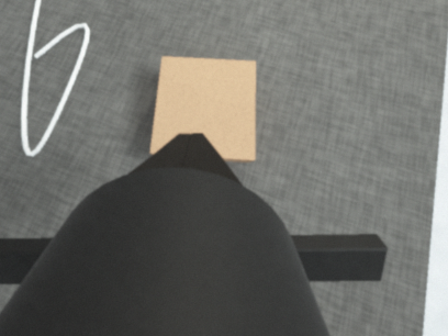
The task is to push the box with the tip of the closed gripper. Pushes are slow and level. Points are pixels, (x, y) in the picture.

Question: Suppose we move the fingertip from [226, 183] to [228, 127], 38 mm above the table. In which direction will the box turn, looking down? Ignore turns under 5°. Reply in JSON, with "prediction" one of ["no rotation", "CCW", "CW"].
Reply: {"prediction": "CCW"}
